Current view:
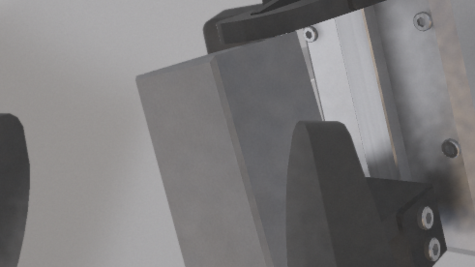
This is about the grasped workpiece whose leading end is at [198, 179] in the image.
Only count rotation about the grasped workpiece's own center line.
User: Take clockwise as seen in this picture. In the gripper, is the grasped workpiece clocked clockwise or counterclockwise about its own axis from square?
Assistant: counterclockwise
